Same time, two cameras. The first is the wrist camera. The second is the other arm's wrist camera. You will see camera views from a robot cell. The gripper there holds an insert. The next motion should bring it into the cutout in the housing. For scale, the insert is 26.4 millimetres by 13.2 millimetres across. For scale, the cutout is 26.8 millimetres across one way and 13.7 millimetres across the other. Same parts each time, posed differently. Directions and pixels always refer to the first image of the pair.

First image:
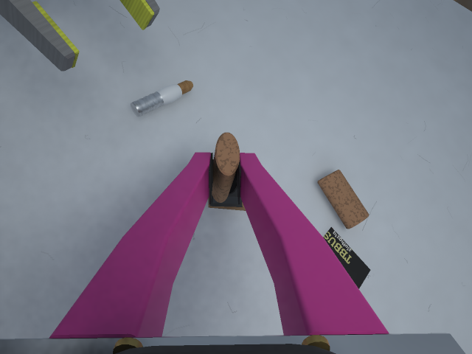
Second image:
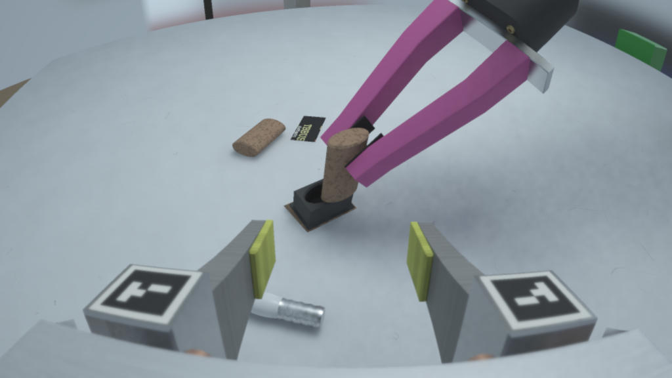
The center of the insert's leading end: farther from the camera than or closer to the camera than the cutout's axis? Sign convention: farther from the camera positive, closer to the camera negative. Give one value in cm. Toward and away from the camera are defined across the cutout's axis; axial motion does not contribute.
-0.9

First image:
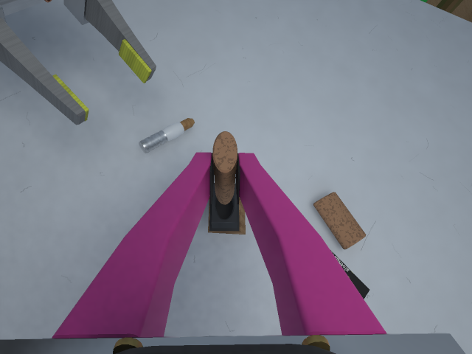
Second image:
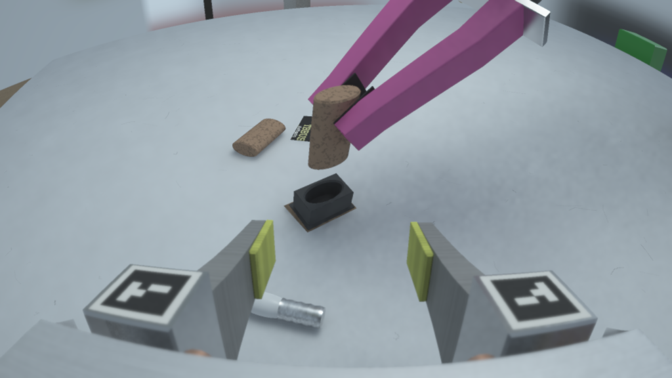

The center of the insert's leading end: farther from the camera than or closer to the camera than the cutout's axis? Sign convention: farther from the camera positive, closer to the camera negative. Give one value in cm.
0.0

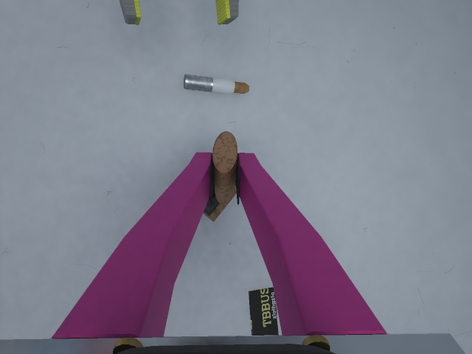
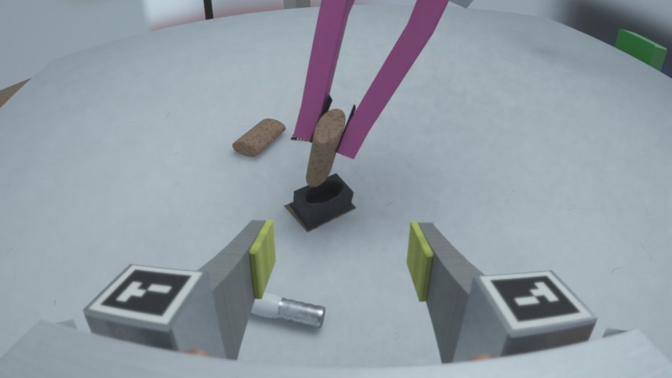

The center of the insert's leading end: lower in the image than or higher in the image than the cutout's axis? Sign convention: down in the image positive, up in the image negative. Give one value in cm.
0.5

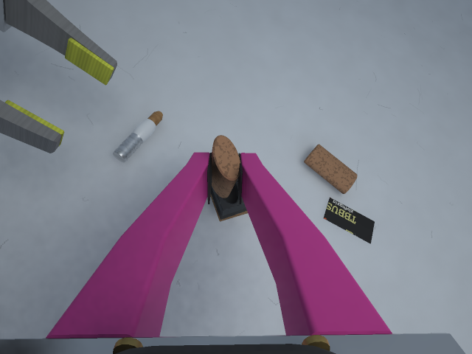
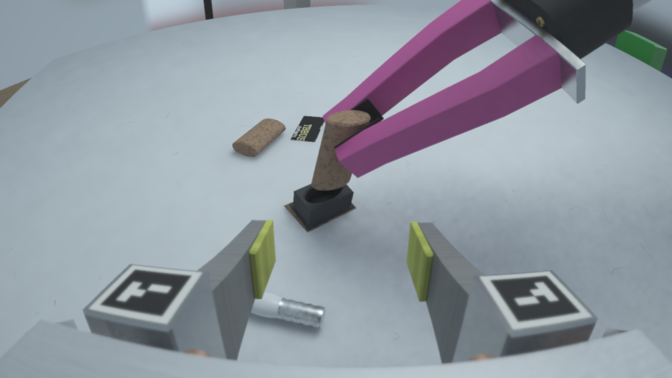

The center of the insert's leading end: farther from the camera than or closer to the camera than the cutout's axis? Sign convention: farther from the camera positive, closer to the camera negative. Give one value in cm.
-0.2

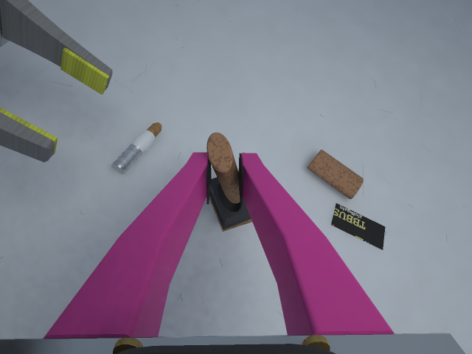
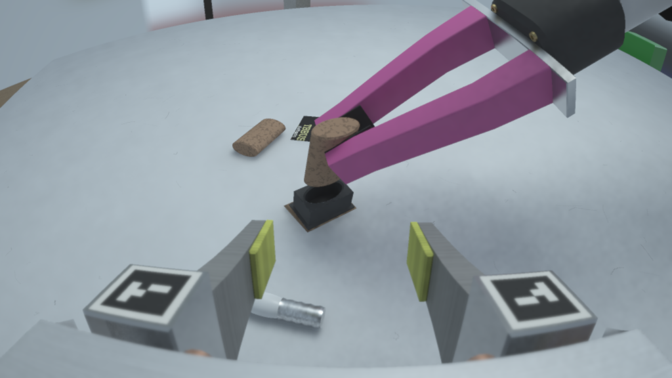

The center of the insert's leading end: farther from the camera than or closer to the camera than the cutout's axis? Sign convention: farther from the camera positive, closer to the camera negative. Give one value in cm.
0.1
